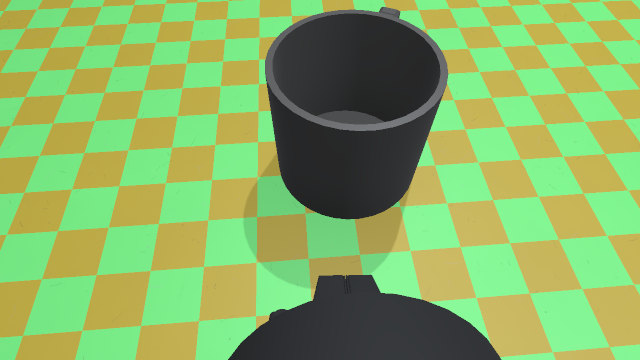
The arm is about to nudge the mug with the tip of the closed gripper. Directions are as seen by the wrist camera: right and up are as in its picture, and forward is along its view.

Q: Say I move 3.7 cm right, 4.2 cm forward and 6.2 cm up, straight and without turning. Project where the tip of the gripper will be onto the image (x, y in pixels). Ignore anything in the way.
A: (416, 130)

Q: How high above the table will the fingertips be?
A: 5.8 cm

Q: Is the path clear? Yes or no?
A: No

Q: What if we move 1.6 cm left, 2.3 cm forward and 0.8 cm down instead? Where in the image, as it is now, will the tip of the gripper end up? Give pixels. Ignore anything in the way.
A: (303, 290)

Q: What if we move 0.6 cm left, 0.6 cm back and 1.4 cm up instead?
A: (329, 250)

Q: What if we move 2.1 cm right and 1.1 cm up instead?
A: (402, 257)

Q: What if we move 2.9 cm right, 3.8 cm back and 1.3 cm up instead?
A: (464, 276)

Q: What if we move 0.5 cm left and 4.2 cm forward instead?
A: (329, 261)
